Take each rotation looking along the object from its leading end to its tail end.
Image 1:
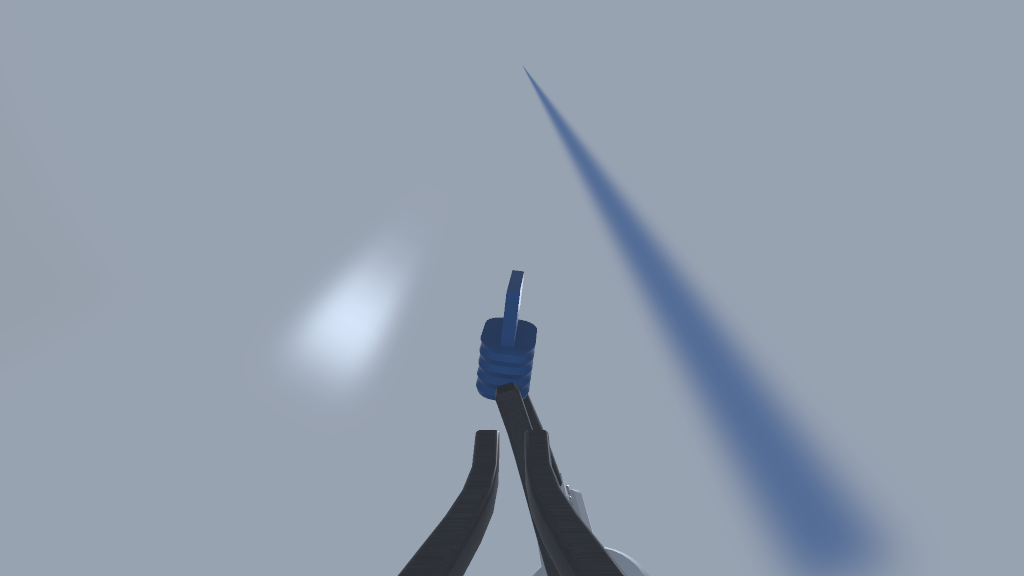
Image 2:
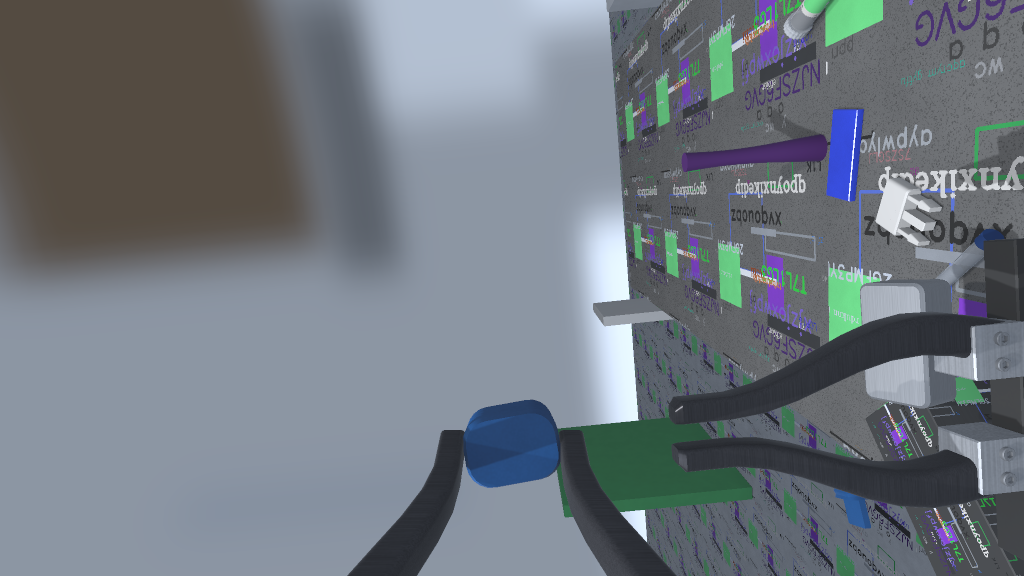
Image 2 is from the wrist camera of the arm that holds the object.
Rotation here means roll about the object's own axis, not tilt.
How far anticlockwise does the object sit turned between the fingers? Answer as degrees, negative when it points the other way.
-10
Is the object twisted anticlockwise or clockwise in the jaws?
Clockwise
